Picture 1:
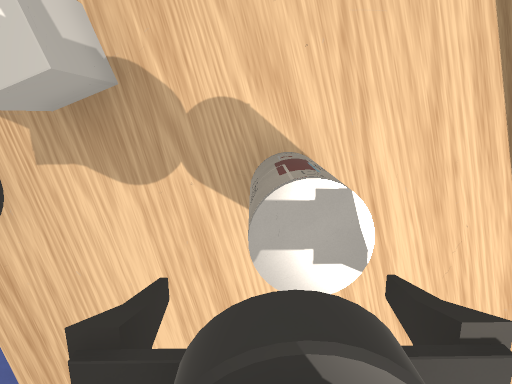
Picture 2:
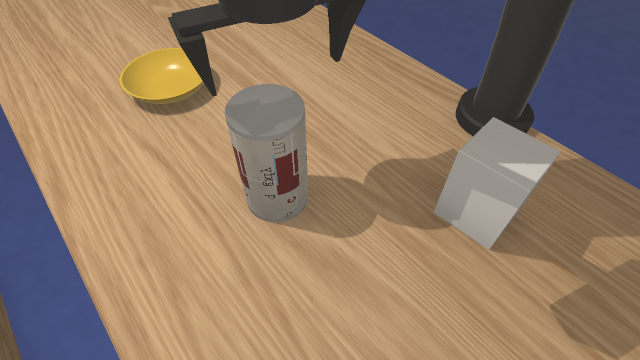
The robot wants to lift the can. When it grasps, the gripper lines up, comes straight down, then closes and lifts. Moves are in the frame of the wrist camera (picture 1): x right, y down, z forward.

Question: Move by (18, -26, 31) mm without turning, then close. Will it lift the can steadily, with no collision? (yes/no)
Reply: yes

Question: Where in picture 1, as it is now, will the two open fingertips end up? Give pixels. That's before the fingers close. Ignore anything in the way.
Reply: (214, 228) and (396, 226)

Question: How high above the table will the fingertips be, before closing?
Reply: 102 mm
